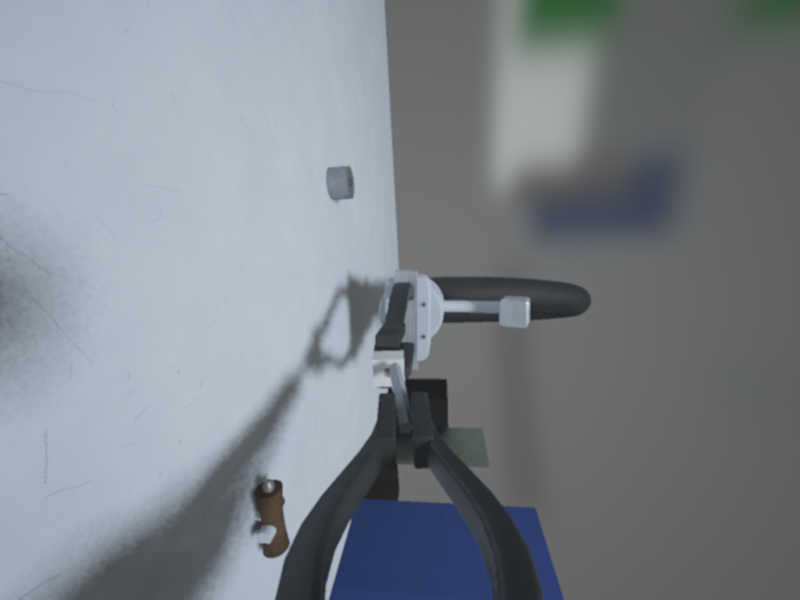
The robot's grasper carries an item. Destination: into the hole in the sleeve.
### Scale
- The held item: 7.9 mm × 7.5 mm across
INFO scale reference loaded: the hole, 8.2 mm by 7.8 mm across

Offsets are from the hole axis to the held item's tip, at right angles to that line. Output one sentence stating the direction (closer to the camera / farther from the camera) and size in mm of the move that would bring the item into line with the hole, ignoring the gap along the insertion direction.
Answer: Move it 8.1 mm farther from the camera.
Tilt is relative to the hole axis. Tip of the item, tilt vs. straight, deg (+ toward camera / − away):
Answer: 7.7°
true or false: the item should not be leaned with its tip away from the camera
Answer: false
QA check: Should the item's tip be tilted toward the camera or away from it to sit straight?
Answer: The tip should be tilted 7.7° away from the camera.
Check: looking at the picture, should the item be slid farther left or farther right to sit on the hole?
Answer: Farther left
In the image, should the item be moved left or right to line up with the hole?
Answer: Left
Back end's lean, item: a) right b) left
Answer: a
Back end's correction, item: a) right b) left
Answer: b
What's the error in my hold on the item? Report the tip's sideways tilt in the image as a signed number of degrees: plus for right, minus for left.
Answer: -7.7°
